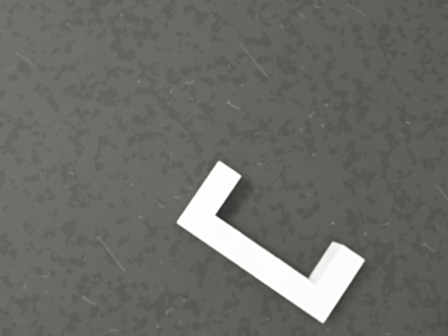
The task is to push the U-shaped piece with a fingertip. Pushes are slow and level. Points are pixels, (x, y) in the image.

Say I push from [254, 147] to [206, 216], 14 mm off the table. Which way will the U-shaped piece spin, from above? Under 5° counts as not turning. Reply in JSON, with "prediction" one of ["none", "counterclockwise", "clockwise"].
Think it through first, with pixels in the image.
In the image, it goes mostly down.
The center of mass is at [262, 248].
The push's line passes left of the center of mass.
Pushing down, left of the center of mass, turns it counterclockwise.
Answer: {"prediction": "counterclockwise"}
